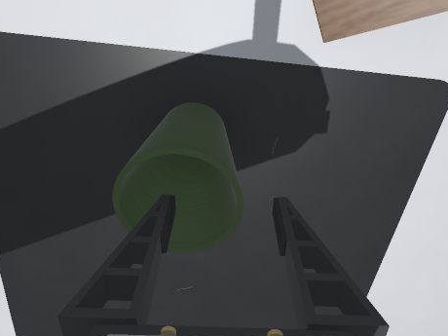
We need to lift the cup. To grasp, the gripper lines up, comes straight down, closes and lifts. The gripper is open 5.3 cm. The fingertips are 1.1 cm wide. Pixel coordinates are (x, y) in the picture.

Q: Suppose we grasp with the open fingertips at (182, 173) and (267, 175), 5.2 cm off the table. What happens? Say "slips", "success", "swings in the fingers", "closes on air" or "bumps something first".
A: success
